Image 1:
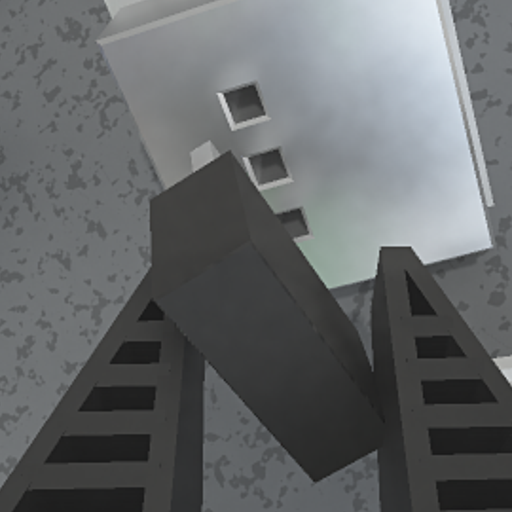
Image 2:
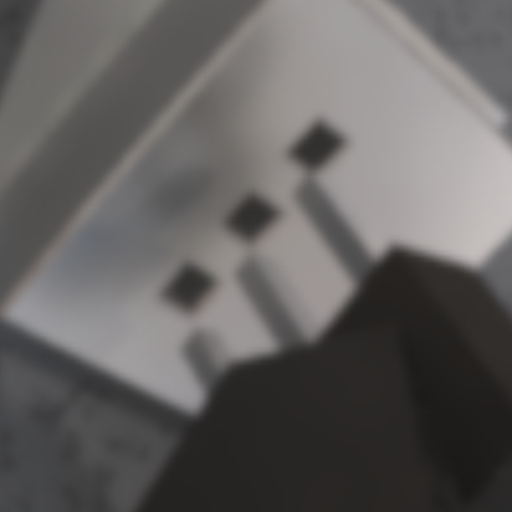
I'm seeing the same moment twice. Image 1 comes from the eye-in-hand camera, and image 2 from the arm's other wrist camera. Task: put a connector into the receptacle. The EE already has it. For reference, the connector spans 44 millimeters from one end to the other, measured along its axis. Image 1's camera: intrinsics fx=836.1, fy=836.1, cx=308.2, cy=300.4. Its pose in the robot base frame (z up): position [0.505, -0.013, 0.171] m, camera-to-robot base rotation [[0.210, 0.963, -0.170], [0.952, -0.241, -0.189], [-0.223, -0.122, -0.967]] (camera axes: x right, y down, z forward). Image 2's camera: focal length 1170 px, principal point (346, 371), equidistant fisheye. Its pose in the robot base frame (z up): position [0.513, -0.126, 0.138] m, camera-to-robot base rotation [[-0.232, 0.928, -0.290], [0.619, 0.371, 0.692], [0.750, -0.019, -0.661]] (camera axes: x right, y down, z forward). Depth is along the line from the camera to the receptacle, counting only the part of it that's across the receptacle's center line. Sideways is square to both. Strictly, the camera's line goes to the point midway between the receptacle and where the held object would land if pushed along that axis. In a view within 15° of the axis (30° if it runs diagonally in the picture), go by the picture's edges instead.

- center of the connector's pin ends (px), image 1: (247, 211)
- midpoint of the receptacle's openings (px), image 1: (268, 169)
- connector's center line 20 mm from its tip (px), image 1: (262, 274)
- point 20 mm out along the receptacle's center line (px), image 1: (260, 225)
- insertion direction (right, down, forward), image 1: [0.02, -0.56, 0.83]
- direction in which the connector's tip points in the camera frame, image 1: [-0.17, -0.55, 0.82]
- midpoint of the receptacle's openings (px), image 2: (252, 222)
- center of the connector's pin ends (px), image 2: (253, 266)
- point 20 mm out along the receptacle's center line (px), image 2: (313, 316)
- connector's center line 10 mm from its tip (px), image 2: (291, 325)
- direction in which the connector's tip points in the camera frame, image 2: [-0.47, -0.71, 0.53]
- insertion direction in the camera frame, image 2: [-0.39, -0.61, 0.68]
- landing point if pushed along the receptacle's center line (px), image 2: (224, 219)
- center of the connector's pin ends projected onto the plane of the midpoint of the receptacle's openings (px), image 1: (252, 183)
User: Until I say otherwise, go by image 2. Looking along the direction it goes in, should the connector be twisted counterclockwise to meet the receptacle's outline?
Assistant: No.
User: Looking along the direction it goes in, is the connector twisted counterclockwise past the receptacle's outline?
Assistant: Yes.
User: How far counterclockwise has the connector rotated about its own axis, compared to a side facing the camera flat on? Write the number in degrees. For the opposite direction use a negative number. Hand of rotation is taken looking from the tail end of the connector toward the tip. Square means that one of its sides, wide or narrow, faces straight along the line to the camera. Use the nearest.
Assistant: +32
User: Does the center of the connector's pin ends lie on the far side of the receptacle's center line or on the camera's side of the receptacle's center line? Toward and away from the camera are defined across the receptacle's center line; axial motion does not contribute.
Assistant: camera's side
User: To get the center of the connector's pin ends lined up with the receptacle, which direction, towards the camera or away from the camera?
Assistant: away
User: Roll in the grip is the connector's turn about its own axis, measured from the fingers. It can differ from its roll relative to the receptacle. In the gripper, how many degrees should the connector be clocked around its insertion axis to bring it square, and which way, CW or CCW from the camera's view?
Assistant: 30° CW
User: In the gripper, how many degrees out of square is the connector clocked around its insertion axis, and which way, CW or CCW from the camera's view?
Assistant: 30° CCW
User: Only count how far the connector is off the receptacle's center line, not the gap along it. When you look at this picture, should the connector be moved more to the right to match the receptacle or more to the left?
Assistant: right
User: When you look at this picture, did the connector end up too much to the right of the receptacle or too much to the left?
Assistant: left
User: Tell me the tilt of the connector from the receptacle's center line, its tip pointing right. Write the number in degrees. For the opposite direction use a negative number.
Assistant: -1
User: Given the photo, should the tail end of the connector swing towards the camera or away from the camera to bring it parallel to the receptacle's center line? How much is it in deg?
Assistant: 11° towards
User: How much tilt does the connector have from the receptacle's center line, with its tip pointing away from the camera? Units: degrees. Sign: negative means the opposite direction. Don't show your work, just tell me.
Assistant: -11
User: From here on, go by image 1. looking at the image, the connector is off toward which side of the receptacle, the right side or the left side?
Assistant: the left side
